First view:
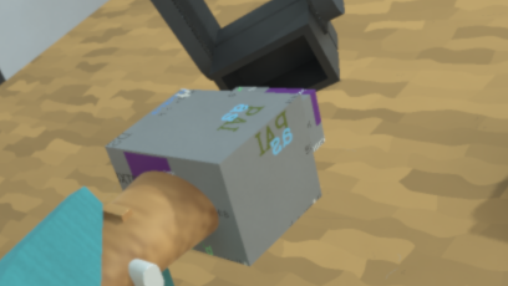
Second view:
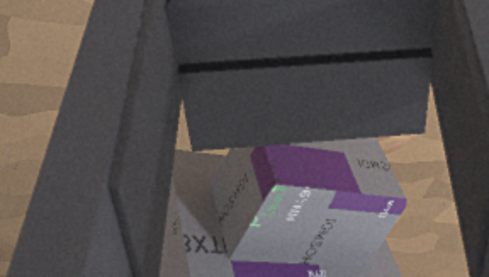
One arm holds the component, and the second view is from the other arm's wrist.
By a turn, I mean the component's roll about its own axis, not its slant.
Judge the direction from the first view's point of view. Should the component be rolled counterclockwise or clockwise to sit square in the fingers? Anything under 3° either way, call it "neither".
counterclockwise
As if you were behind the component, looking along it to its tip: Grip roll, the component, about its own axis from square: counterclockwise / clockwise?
clockwise
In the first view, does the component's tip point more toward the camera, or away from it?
away
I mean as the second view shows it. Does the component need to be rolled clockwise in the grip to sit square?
yes
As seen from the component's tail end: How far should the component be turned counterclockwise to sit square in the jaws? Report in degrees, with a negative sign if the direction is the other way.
6
